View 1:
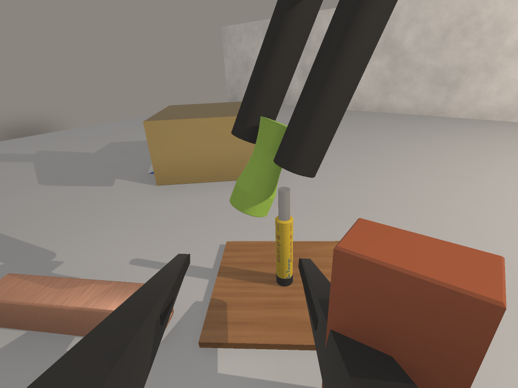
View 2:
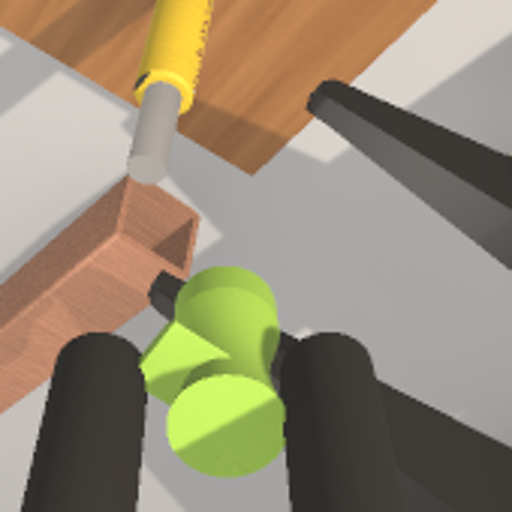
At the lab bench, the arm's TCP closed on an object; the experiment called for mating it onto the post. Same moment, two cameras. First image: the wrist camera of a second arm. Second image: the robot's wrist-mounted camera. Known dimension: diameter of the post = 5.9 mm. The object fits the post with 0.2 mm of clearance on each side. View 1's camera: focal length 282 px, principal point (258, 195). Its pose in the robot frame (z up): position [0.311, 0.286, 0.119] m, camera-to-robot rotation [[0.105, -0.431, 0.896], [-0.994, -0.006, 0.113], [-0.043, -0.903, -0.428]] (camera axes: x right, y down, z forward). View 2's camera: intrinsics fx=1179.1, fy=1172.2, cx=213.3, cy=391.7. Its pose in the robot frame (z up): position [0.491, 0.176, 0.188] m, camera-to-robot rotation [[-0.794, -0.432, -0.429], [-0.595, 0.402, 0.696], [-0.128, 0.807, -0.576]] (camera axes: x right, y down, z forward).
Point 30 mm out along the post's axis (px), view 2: (109, 327)
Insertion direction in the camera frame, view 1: [0.04, 0.90, 0.43]
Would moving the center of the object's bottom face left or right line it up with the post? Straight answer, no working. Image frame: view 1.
Right
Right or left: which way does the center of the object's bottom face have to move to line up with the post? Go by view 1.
Right
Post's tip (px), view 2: (146, 169)
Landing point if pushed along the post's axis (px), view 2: (228, 295)
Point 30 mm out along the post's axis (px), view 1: (283, 127)
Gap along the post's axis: 3 mm
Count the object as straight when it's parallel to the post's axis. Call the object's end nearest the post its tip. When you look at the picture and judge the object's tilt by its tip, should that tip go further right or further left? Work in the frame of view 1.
The tip should go further right.
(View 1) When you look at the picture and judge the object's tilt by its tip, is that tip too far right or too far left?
The tip is too far left.
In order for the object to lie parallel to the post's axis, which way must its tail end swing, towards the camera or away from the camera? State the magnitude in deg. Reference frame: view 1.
6.8° towards
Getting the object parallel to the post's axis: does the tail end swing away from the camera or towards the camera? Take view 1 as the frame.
Towards
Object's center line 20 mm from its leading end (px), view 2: (226, 372)
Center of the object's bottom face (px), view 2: (225, 311)
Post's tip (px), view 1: (284, 189)
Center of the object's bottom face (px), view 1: (248, 207)
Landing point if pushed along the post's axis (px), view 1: (248, 214)
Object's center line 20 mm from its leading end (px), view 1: (266, 162)
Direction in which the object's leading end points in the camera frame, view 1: [-0.36, 0.88, 0.30]
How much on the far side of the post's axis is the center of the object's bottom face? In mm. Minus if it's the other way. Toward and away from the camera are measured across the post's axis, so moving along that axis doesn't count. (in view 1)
-25
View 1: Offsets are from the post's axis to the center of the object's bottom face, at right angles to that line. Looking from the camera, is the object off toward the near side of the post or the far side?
Near side
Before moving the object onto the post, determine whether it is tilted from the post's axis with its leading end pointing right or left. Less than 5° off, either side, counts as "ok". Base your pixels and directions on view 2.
ok
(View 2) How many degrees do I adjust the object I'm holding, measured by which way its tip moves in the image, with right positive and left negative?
3.3°
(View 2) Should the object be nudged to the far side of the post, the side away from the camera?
No
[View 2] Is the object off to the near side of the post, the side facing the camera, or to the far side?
far
